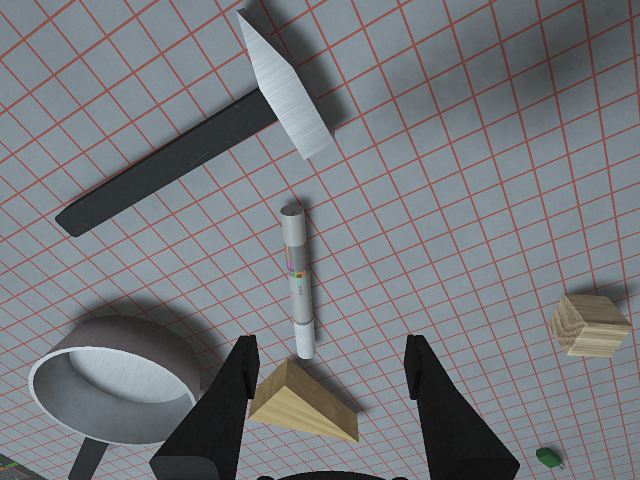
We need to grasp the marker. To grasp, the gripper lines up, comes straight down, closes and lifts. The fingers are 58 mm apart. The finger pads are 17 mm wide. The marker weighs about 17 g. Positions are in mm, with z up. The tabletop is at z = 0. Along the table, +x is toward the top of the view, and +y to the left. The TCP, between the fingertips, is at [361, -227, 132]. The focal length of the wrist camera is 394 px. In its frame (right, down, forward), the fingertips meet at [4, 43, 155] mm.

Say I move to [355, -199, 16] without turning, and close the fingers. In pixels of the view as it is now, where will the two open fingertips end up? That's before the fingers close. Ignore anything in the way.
[241, 214] and [330, 213]

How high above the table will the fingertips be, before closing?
16 mm

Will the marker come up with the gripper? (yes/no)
no

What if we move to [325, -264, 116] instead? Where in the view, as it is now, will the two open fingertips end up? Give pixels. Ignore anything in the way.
[346, 374] and [468, 374]

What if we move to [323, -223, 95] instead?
[266, 341] and [376, 341]
